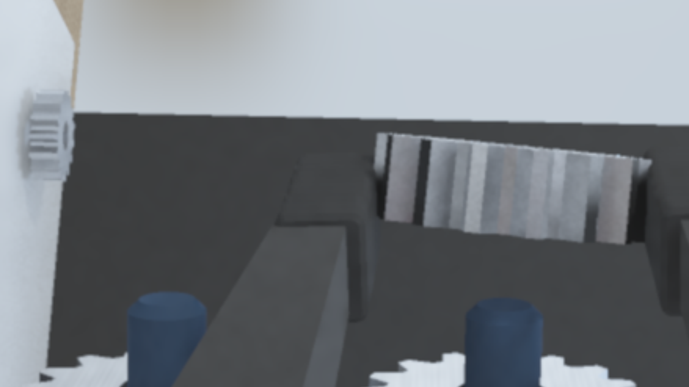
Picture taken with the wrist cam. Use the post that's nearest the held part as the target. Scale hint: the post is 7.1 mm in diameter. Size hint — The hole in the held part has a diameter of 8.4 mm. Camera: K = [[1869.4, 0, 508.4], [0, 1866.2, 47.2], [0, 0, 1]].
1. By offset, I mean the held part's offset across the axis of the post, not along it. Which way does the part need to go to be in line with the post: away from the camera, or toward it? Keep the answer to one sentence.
It needs to go toward the camera.
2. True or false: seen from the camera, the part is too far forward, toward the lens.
False
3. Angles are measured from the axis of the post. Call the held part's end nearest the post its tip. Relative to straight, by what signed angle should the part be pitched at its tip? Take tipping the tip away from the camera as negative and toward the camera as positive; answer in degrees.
-9.4°
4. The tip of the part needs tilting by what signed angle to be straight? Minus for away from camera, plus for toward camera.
-9.4°
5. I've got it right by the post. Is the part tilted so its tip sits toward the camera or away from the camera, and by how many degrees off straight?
Tip toward the camera, 9.4°
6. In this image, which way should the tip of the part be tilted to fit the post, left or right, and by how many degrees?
Right, 4.0 degrees
